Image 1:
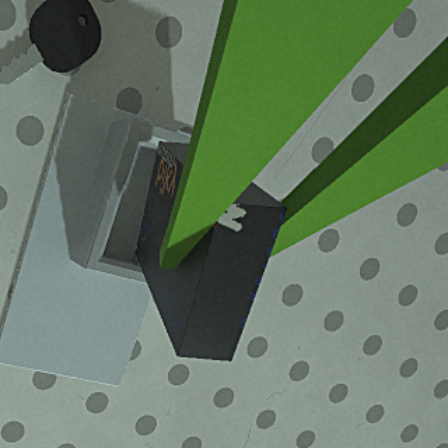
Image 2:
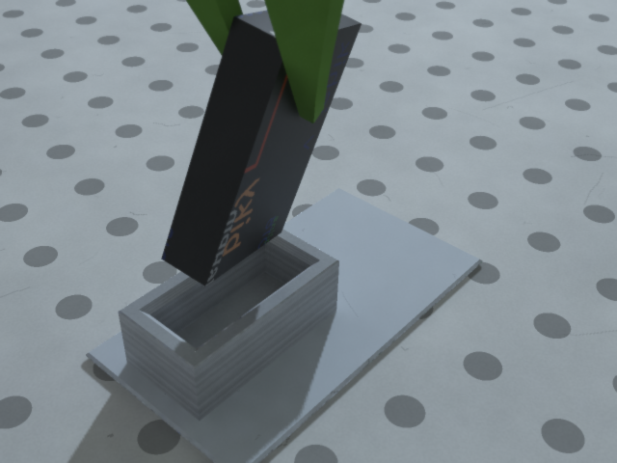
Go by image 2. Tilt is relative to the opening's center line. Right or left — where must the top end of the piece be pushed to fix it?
It must be pushed to the left.
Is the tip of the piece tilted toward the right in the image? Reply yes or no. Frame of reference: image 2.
no
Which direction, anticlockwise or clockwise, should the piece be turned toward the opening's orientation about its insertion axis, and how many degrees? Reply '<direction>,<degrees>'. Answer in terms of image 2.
clockwise,13
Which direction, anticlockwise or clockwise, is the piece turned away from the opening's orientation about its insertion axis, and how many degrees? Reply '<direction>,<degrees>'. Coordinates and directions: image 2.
anticlockwise,13
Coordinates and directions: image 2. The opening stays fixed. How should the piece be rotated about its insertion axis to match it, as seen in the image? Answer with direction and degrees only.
clockwise 13 degrees
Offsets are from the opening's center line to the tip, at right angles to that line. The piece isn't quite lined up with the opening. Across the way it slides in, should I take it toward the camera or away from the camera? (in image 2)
away
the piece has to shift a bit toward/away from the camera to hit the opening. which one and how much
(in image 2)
away, 2 mm
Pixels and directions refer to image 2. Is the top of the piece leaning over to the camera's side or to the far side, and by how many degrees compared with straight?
To the far side, 5 degrees.
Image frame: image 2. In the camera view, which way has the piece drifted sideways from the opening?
To the left
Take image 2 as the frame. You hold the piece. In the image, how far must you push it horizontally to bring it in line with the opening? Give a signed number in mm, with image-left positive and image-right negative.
-1 mm
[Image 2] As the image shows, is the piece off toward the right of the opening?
No
